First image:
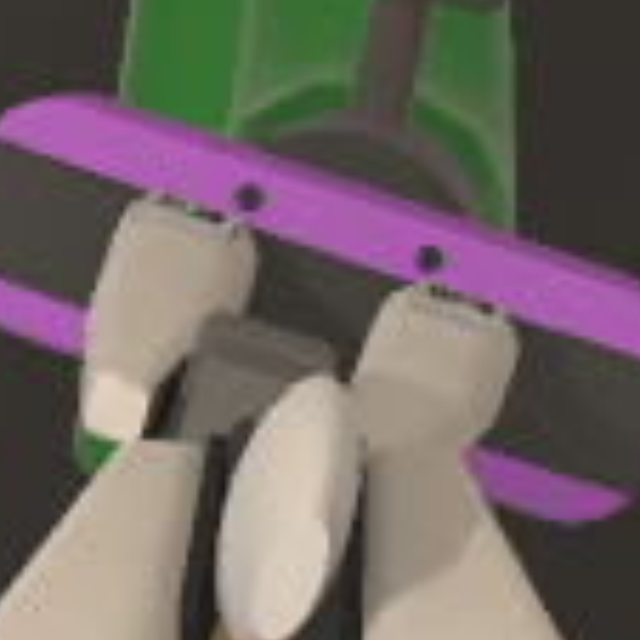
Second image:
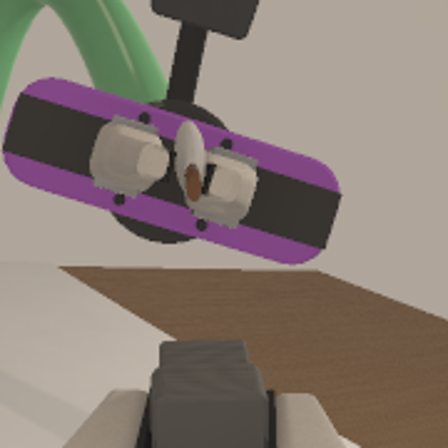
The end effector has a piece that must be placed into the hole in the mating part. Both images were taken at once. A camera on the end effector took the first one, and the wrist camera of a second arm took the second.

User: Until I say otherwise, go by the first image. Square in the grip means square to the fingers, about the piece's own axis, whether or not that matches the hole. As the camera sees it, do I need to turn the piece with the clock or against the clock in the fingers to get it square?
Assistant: against
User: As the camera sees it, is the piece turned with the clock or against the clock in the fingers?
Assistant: with
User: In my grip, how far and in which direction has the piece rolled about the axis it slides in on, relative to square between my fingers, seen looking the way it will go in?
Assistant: 20.1° clockwise
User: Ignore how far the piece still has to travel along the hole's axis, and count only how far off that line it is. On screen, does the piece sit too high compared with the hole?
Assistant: Yes
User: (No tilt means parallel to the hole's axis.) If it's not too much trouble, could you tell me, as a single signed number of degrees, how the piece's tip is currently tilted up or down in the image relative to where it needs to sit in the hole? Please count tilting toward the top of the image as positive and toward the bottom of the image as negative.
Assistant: -2.3°
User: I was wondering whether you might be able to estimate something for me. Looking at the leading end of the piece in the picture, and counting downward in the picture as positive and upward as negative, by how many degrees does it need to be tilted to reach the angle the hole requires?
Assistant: -2.3°
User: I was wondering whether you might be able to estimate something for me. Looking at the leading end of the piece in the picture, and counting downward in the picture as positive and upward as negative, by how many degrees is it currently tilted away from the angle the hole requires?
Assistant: +2.3°
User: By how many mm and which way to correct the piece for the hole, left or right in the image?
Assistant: 5.5 mm left
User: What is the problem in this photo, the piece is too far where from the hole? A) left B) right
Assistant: B
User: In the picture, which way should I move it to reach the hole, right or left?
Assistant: left
